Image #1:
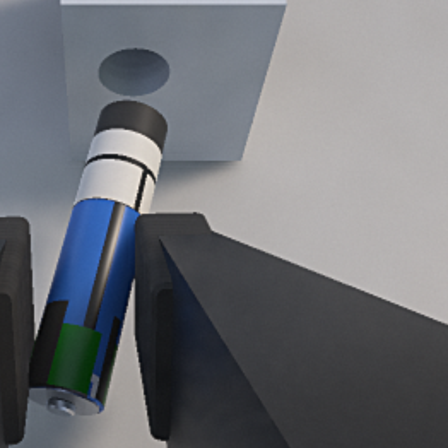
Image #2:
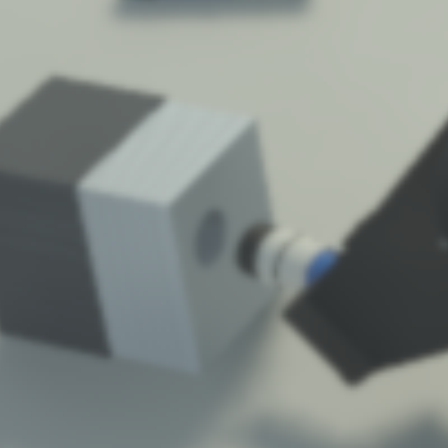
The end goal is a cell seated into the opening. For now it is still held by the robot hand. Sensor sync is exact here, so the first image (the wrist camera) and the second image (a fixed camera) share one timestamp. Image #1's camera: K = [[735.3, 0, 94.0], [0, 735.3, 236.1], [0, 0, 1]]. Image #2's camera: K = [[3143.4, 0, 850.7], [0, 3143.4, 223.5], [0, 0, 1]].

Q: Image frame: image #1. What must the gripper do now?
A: Tilt the cell's back end 12° to the right, pivoting on its leading end. Then push it straight in.
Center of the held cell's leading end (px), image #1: (133, 121)
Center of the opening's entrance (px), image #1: (133, 73)
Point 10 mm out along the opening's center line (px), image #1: (134, 125)
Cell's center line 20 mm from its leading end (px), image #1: (104, 235)
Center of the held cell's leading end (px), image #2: (253, 247)
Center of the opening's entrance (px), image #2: (211, 238)
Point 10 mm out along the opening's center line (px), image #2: (257, 248)
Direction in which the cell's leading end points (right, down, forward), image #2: [-0.83, -0.28, 0.48]
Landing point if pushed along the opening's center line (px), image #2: (210, 238)
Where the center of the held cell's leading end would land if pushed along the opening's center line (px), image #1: (133, 73)

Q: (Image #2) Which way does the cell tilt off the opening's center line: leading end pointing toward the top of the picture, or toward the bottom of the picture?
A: Up

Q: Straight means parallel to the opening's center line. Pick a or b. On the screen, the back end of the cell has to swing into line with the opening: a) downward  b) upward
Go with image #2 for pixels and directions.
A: b
